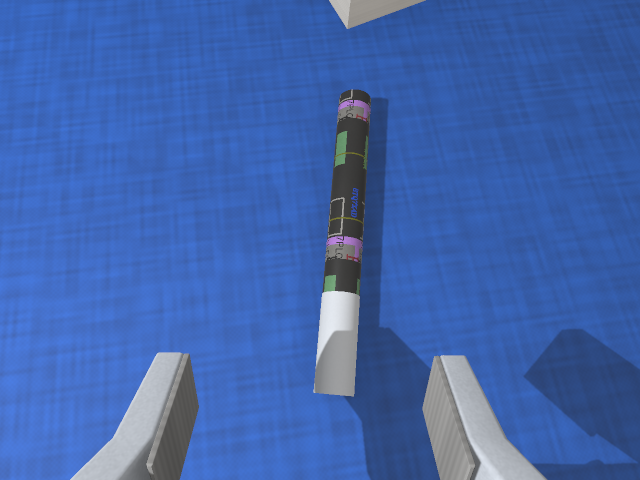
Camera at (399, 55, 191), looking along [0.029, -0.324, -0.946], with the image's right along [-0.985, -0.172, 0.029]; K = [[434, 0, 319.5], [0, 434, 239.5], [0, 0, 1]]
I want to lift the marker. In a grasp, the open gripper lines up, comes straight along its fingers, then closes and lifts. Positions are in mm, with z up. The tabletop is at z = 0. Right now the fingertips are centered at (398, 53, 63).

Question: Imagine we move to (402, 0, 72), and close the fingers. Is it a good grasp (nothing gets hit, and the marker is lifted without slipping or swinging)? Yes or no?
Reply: No

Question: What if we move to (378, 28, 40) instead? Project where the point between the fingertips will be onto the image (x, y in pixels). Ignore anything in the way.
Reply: (381, 319)
